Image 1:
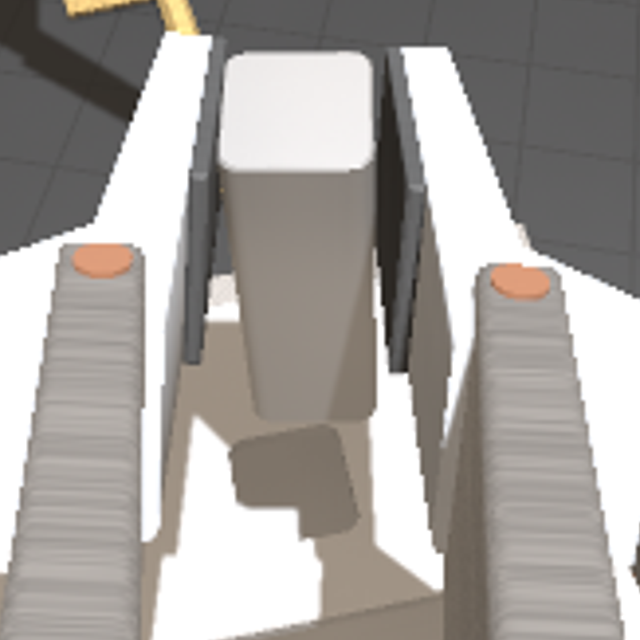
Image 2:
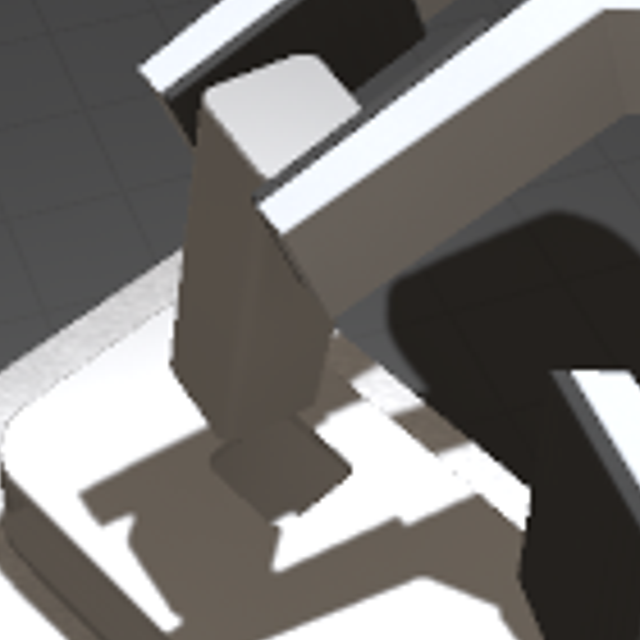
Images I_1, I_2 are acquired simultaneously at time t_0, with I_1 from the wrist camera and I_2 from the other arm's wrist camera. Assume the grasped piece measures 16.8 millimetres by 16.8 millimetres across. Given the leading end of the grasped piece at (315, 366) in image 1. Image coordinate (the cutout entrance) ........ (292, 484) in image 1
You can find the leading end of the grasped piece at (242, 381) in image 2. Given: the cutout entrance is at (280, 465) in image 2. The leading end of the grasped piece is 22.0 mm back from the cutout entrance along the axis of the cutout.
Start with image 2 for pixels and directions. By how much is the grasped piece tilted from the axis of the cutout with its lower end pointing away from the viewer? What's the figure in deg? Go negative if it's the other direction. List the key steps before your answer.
If it were straight, the grasped piece would be seen about 36° from end-on
It's seen about 35° from end-on
Its top leans 36 - 35 = 1° toward the viewer, so its lower end points away from the viewer
=> 1
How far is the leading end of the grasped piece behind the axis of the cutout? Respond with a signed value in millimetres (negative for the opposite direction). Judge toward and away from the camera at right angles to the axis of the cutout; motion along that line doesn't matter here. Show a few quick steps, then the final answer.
Image 2: lower end at (242, 381), cutout at (280, 465)
Image 1: lower end at (315, 366), cutout at (292, 484)
Let g be the gap along the axis, d the offset away from image 2's camera, and s the offset to the right in image 2
s ≈ -7.3 mm
In image 2 it looks 10.9 mm out along the axis: 0.56 g + 0.83 d + 0.02 s = 10.9
In image 1 it looks 15.3 mm out along the axis: 0.43 g - 0.6 d - 0.67 s = 15.3
Solving: g = 22.0 mm, d = -1.6 mm
=> -1.6
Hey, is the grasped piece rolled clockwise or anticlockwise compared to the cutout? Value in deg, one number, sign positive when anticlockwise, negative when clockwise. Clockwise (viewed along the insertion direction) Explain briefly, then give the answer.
Across its lower end, its midline runs from (192, 404) to (291, 359)
Matched to the cutout, that would run from (200, 413) to (284, 351)
So it's rolled about 13° clockwise
=> -13
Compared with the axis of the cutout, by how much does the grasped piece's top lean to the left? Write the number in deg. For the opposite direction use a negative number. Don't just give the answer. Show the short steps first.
Lower end at (242, 381)
50 mm back along its center line: (285, 145)
If it were straight, that would be at (272, 138)
The difference has a component of 13.6 px to the right
At about 8.3 px/mm, that's 13.6 / 8.3 = 1.6 mm
Its top leans asin(1.6 / 50) = 2° that way, so its lower end points to the left
=> -2
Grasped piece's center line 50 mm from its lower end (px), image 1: (298, 138)
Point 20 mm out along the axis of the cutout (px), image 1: (289, 417)
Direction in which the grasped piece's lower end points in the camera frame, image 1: [0.05, 0.70, 0.72]
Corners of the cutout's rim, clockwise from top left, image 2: (201, 461), (280, 401), (359, 469), (280, 533)
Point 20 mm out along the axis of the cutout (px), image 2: (292, 389)
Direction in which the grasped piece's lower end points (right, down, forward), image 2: [-0.05, 0.60, 0.80]
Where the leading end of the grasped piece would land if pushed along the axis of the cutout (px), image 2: (232, 466)
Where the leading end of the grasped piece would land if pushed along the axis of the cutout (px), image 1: (315, 443)
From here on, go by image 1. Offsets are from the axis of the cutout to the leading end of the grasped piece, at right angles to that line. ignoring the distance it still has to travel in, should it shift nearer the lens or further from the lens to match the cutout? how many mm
nearer the lens, 6.4 mm
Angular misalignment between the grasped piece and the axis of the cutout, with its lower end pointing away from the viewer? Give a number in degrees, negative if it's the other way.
1
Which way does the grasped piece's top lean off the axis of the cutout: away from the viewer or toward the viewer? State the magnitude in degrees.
Toward, 1 degree
